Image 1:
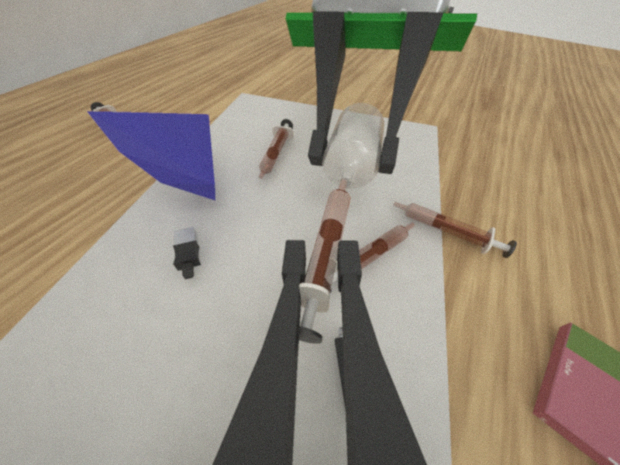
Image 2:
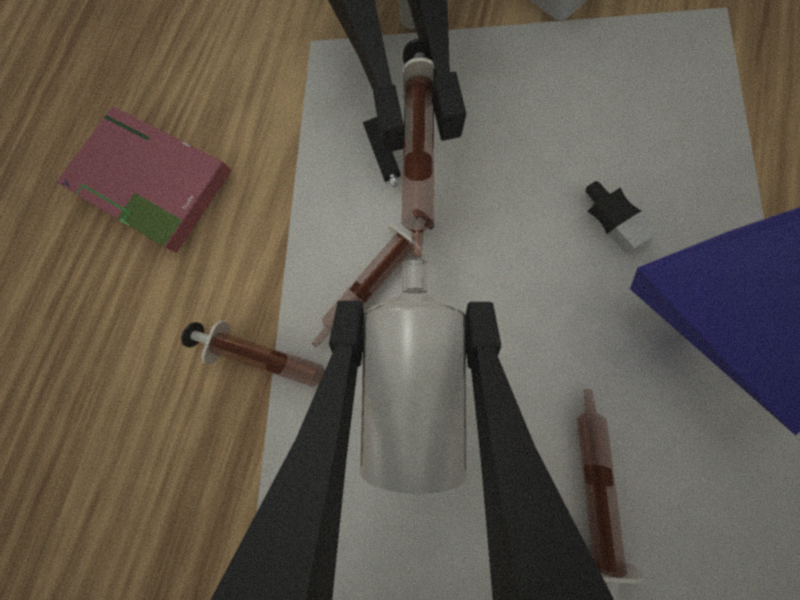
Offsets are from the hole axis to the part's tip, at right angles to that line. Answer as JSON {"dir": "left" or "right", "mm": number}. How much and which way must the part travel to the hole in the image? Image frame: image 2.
{"dir": "left", "mm": 0.8}
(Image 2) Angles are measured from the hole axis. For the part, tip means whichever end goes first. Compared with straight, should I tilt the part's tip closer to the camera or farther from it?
Farther from the camera.
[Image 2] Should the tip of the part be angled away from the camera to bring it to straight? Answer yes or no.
yes
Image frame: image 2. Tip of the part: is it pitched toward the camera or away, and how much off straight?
Toward, 5°
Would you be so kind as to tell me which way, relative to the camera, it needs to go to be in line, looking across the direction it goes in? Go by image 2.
Away from the camera
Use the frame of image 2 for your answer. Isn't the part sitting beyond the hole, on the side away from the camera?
No
